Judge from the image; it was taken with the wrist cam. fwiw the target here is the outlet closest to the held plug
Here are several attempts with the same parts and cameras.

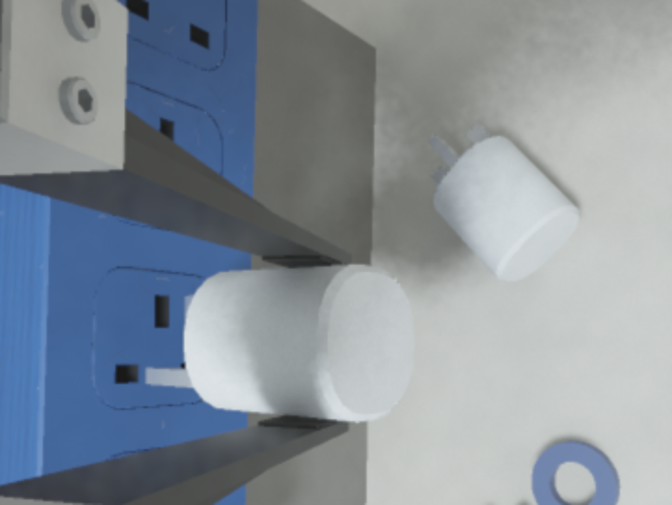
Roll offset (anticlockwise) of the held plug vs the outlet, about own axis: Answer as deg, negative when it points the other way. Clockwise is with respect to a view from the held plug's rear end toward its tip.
0
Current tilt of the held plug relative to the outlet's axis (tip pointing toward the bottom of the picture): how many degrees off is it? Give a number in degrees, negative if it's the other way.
0
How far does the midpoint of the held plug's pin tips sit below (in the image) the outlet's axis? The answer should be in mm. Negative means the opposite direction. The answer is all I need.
0.0
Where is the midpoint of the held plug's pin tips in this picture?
(189, 339)
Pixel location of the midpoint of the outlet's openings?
(161, 338)
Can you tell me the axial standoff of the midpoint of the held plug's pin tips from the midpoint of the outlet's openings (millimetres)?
11.2 mm

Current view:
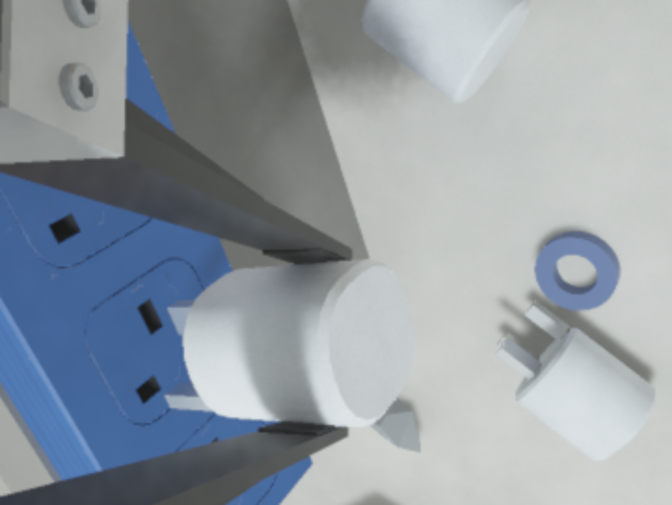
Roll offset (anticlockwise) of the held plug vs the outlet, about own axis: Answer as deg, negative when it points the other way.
-2
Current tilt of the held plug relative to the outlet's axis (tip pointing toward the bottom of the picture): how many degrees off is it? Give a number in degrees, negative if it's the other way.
1
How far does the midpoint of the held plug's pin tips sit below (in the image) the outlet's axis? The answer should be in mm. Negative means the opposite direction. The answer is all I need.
0.5
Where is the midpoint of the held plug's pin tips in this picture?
(187, 342)
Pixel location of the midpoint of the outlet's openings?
(161, 339)
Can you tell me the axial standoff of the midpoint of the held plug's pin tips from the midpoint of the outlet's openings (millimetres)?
14.8 mm

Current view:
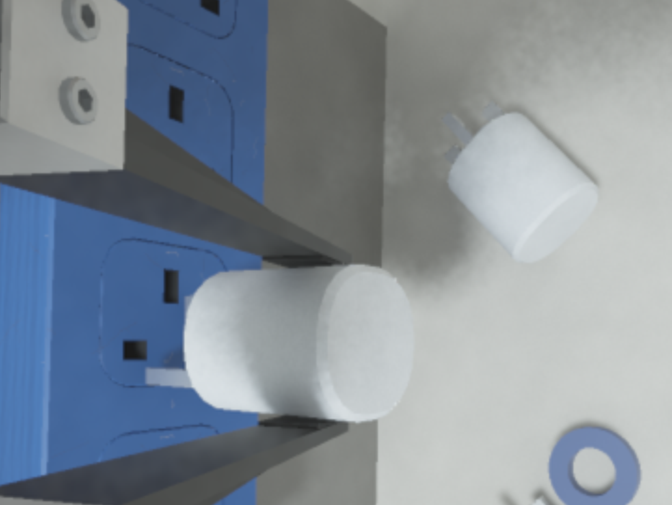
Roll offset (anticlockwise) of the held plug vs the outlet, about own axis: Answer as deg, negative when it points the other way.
0
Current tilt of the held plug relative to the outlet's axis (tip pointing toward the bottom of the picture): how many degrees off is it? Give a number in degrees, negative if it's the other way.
0
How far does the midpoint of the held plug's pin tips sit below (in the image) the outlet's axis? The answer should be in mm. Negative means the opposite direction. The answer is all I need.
6.5
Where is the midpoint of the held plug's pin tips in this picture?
(189, 339)
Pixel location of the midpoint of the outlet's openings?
(170, 314)
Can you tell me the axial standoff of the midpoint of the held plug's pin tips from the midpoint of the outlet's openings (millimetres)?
3.1 mm

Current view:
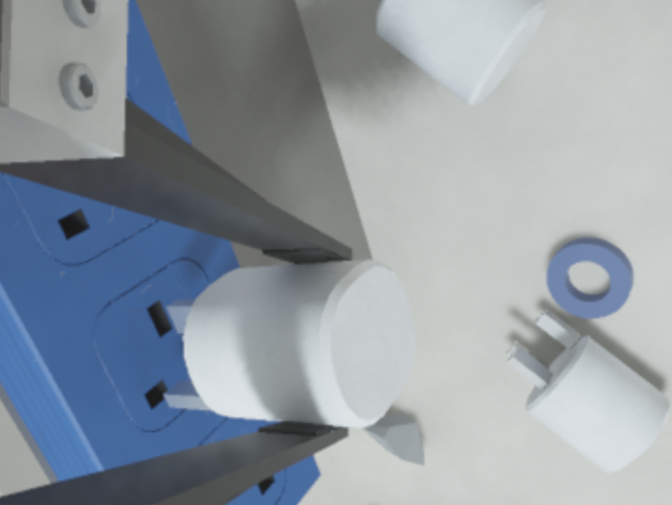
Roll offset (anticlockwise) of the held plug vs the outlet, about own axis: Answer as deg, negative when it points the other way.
0
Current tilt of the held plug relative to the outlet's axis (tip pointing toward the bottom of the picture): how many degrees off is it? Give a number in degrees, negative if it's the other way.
0
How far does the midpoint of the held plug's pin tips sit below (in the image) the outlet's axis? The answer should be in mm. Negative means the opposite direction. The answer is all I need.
-0.5
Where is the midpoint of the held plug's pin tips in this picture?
(187, 341)
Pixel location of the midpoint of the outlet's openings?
(170, 342)
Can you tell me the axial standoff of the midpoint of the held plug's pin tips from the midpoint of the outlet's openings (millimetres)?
6.4 mm
